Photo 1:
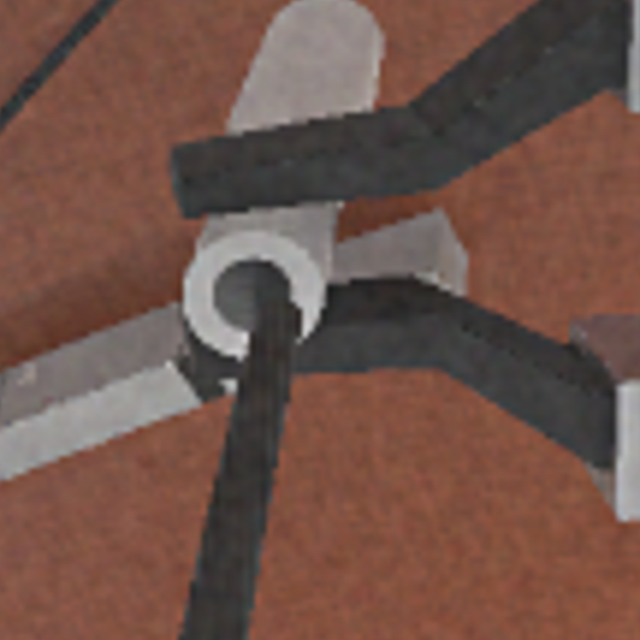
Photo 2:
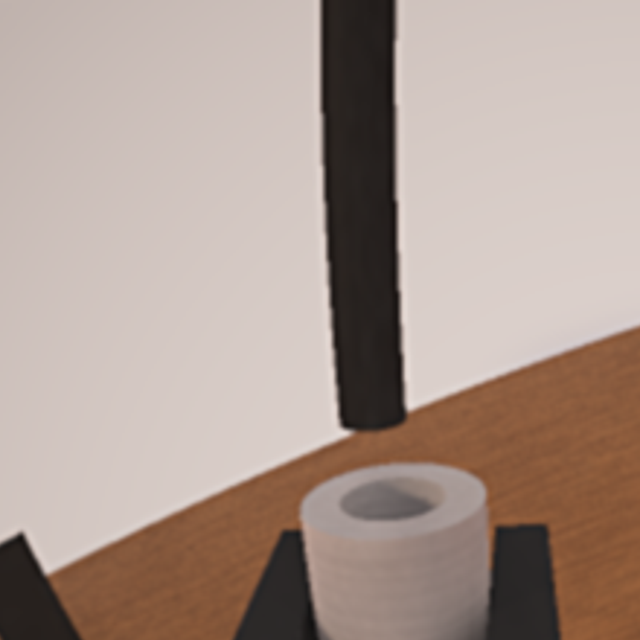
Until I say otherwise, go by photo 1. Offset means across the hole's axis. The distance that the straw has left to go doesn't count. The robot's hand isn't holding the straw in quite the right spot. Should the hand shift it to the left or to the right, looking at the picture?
It should shift it to the left.

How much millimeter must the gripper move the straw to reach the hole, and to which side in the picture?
3 mm to the left
